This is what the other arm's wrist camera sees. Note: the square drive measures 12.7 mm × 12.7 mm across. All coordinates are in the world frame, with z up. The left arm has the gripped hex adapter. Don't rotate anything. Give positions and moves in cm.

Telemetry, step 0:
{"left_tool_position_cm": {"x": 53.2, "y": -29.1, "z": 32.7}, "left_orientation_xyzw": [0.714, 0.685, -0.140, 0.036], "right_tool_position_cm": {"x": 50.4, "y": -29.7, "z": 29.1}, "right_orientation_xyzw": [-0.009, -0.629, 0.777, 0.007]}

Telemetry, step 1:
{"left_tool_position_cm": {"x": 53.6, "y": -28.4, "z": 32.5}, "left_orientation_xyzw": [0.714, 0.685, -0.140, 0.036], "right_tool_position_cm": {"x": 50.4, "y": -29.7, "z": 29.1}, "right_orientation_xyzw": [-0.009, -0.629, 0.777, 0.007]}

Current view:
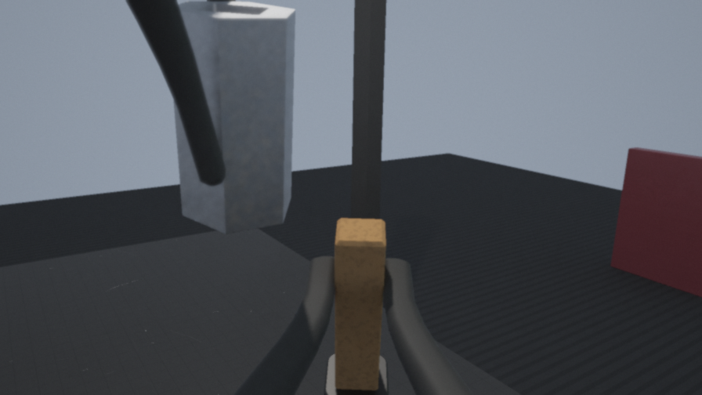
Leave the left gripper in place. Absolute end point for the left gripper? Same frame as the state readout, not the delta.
{"x": 53.6, "y": -28.4, "z": 32.5}
